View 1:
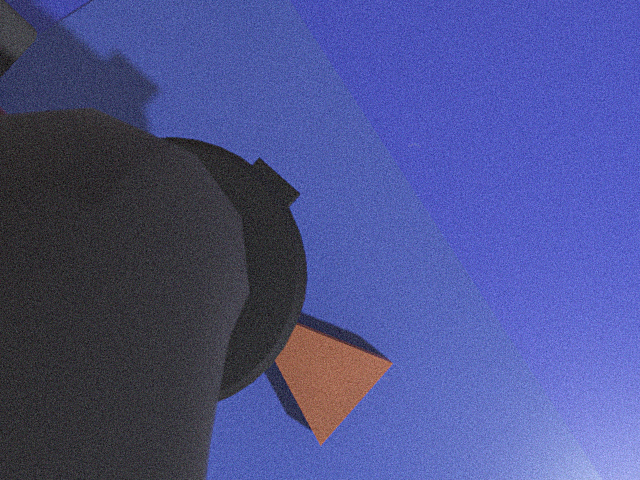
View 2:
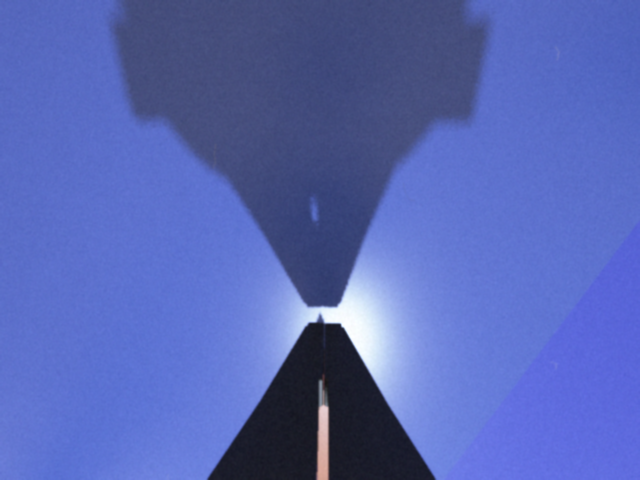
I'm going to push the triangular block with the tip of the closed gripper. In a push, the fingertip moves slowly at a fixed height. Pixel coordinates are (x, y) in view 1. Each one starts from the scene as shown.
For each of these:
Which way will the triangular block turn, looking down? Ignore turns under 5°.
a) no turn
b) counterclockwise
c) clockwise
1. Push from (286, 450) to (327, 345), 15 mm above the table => b
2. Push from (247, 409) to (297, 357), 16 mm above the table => c
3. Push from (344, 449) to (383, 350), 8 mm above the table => b
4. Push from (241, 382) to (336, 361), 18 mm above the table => c
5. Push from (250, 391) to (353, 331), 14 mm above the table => c
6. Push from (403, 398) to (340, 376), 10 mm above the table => a
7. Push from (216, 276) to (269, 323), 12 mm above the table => a
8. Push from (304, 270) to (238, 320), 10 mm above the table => b
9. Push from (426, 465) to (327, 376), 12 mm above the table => a
